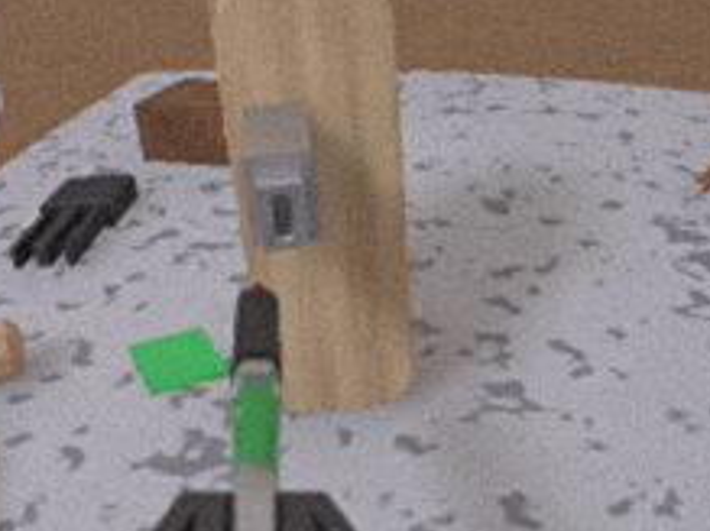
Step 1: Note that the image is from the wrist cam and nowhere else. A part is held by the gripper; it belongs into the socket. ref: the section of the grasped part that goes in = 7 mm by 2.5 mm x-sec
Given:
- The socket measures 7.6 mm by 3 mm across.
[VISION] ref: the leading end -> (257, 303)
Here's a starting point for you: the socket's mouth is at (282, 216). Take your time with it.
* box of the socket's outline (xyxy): [271, 194, 294, 239]
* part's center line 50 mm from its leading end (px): (255, 455)
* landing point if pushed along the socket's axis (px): (257, 285)
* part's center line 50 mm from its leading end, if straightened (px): (260, 508)

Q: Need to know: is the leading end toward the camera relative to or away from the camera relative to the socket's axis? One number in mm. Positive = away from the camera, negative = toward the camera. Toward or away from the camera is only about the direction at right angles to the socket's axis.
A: +11.6

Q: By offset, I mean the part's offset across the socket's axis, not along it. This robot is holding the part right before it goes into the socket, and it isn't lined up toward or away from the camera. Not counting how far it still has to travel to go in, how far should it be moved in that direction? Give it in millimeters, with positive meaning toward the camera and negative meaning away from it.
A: +11.6 mm

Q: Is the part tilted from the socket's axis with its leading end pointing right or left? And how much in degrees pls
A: 0°

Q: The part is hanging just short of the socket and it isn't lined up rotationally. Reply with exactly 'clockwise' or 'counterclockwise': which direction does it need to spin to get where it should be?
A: counterclockwise

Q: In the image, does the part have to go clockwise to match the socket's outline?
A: No.

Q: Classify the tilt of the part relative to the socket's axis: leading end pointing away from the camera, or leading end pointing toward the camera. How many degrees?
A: away, 8°

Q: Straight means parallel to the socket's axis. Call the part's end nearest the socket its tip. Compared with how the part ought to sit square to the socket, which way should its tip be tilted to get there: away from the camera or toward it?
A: Toward it
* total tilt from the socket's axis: 8°
